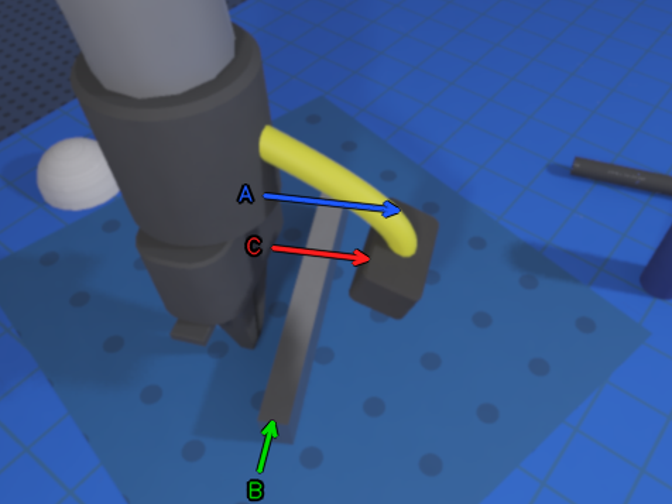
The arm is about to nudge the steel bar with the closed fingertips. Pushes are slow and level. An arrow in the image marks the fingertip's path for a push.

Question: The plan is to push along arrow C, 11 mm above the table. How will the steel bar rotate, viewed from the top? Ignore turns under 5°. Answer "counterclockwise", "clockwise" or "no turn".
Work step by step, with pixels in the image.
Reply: The push goes from (273, 247) to (366, 258).
In the image, it goes mostly right.
The center of mass is at (310, 300).
The push's line passes above the center of mass.
Pushing right, above the center of mass, turns it clockwise.
Answer: clockwise
